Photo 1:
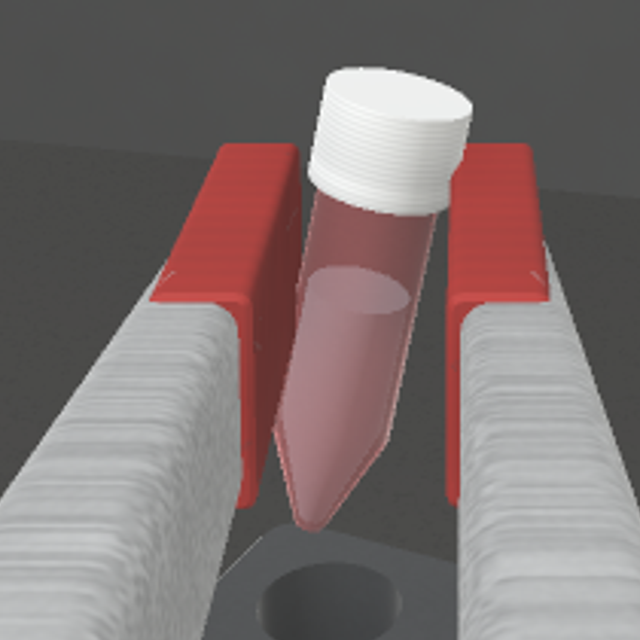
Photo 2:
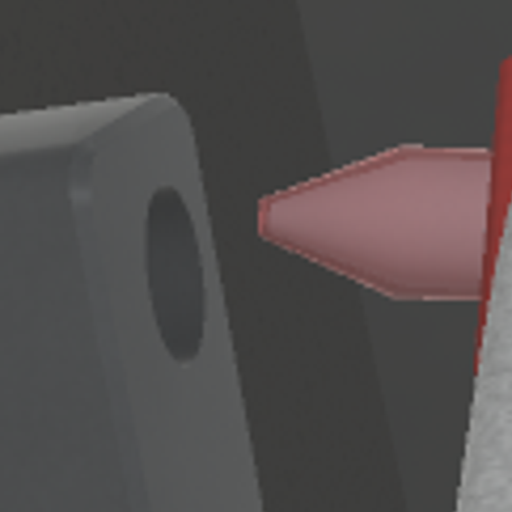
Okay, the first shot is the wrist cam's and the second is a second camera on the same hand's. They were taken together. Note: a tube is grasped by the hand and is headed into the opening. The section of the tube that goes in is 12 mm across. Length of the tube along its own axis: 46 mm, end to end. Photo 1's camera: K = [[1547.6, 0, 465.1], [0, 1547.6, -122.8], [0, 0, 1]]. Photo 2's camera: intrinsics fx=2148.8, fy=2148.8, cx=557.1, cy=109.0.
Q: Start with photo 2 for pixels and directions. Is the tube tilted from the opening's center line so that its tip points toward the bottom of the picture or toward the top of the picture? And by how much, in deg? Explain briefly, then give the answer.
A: Tip at (261, 217)
10 mm back along its center line: (388, 222)
If it were straight, that would be at (385, 201)
The difference has a component of 21.1 px toward the bottom of the picture
At about 12.76 px/mm, that's 21.1 / 12.76 = 1.7 mm
Its tail end leans asin(1.7 / 10) = 10° that way, so its tip points toward the top of the picture
Answer: 10° up
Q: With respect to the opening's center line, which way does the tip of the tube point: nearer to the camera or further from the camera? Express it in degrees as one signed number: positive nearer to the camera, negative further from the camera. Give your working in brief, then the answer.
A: If it were straight, the tube would be seen about 75° from end-on
It's seen about 82° from end-on
Its tail end leans 82 - 75 = 7° further from the camera, so its tip points nearer to the camera
Answer: 7
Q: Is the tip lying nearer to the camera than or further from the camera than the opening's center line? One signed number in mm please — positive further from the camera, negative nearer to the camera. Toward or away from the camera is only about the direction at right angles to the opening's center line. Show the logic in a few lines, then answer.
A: Photo 2: tip at (261, 217), opening at (176, 274)
Photo 1: tip at (309, 523), opening at (329, 605)
Let g be the gap along the axis, d the offset away from photo 2's camera, and s the offset downward in photo 2
s ≈ -3.5 mm
In photo 2 it looks 7.1 mm out along the axis: 0.95 g + 0.3 d = 7.1
In photo 1 it looks -1.8 mm across the axis (right is positive): 0.66 d + 0.76 s = -1.8
Solving: g = 7.1 mm, d = 1.3 mm
Answer: 1.3
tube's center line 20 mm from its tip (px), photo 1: (348, 340)
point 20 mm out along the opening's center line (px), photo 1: (326, 418)
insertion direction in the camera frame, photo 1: [0.00, 0.99, 0.16]
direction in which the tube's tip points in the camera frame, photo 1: [-0.20, 0.97, 0.16]
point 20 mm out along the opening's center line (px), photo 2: (424, 241)
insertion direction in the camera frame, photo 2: [-0.98, 0.14, 0.12]
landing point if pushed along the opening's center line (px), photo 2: (175, 229)
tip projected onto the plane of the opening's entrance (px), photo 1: (311, 586)
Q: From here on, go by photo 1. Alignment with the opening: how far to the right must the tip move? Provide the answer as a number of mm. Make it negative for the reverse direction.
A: 1.8
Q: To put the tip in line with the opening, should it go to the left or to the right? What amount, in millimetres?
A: 1.8 mm right
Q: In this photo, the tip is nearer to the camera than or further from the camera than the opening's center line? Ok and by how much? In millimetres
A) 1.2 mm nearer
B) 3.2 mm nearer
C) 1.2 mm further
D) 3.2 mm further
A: D
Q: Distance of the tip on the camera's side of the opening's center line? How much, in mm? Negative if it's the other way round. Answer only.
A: -3.2
